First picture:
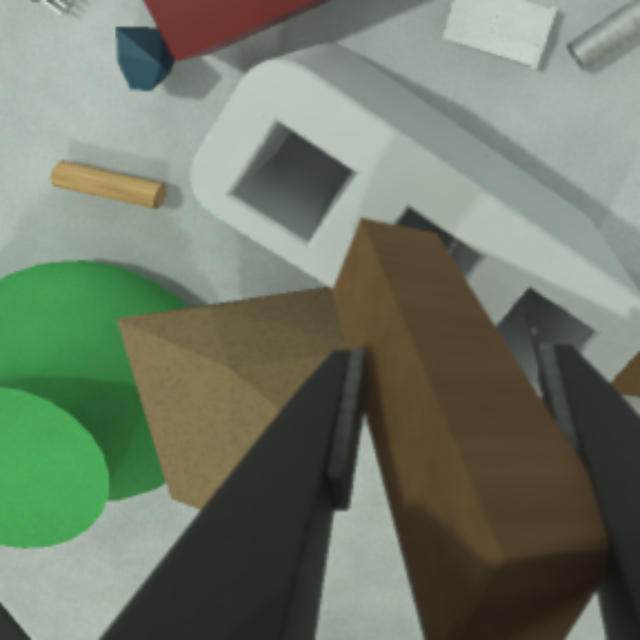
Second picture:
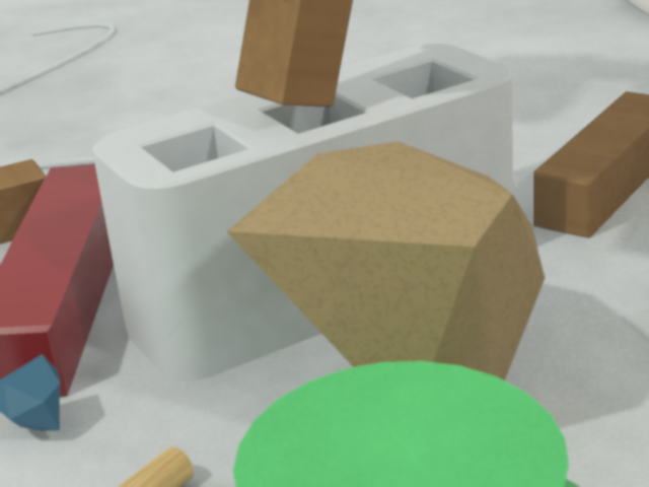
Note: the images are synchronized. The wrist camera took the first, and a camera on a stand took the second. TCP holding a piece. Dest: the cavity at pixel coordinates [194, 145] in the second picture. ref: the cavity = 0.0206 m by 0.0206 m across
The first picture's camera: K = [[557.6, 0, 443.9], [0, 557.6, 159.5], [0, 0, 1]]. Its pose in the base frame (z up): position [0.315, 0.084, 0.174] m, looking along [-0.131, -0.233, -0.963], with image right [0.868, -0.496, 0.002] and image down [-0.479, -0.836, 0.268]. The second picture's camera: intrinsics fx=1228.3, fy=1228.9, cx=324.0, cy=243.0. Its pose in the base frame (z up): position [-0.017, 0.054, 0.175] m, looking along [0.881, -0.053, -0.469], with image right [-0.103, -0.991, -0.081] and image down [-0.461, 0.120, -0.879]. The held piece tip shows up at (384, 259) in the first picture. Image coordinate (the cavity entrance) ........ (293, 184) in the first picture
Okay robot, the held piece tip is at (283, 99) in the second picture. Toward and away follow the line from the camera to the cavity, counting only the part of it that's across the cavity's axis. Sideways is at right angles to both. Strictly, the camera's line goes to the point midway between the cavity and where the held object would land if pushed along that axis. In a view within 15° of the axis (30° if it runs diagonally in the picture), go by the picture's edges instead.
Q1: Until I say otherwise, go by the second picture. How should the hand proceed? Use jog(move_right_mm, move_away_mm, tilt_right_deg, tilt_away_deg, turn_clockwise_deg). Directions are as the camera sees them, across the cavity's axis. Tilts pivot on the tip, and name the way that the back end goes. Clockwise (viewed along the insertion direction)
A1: jog(-23.7, -10.0, -16, -13, 13)

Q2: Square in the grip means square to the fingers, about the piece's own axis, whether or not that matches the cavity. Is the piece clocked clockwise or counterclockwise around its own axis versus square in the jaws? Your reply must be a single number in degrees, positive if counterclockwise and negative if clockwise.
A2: -25
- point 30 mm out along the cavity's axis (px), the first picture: (247, 239)
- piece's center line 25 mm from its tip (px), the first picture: (416, 333)
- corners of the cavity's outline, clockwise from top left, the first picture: (277, 121), (357, 174), (308, 244), (229, 195)
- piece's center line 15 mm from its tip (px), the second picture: (294, 40)
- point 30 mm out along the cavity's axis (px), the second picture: (178, 30)
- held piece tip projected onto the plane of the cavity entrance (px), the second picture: (285, 119)
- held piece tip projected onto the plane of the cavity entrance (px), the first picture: (387, 248)
